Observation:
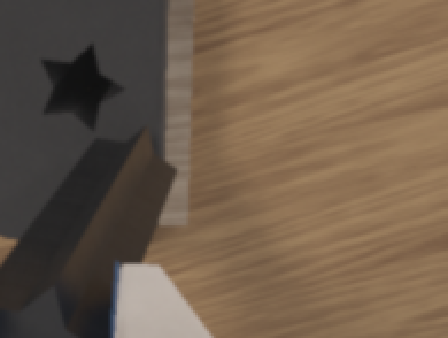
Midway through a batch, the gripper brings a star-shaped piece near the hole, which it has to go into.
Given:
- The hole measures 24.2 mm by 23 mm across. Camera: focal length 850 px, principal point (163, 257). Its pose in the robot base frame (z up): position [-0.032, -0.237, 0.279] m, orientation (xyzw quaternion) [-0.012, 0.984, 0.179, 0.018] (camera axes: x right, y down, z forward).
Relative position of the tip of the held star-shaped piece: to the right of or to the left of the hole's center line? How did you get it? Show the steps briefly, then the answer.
Tip at (132, 166), hole at (79, 88)
Gap along the axis ≈ 7.3 mm
Pushed straight in, it lands at (134, 159)
Its miss has a component of 53.8 px to the right
Scale that way ≈ 3.66 px/mm
Offset = 53.8 / 3.66 = 14.7 mm
Answer: right

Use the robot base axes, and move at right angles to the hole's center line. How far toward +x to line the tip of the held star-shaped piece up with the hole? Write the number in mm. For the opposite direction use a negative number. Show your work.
Move to the right ≈ -14.7 mm, along [-1.00, -0.02, 0.00]
Move toward the bottom of the picture ≈ -19.5 mm, along [-0.02, 1.00, 0.00]
x: -14.7 × -1.0 + -19.5 × -0.02 = 15.1 mm
Answer: 15.1

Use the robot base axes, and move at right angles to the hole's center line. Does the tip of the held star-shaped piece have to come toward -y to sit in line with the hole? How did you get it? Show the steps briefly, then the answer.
Move to the right ≈ -14.7 mm, along [-1.00, -0.02, 0.00]
Move toward the bottom of the picture ≈ -19.5 mm, along [-0.02, 1.00, 0.00]
y: -14.7 × -0.02 + -19.5 × 1.0 = -19.2 mm
Answer: yes

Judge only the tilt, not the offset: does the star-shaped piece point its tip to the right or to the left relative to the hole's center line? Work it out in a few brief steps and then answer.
Tip at (132, 166)
50 mm back along its center line: (94, 236)
If it were straight, that would be at (115, 225)
The difference has a component of 21.8 px to the left
At about 4.66 px/mm, that's 21.8 / 4.66 = 4.7 mm
Its tail end leans asin(4.7 / 50) = 5° that way, so its tip points to the right
Answer: right

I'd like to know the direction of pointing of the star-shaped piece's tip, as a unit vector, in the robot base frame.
[-0.09, -0.06, -0.99]

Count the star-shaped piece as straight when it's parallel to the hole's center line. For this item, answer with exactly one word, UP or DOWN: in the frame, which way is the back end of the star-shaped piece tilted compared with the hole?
DOWN

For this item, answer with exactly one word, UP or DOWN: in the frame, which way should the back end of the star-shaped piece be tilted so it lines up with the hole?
UP

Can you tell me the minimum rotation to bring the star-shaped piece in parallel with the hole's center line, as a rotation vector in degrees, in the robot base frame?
[3, -5, 0]

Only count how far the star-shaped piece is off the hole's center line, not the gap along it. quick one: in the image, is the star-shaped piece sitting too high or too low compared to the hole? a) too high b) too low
b

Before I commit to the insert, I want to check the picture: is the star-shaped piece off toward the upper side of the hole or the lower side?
It's off toward the lower side in the picture.

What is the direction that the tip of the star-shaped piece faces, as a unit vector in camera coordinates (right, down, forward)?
[0.13, -0.40, 0.91]
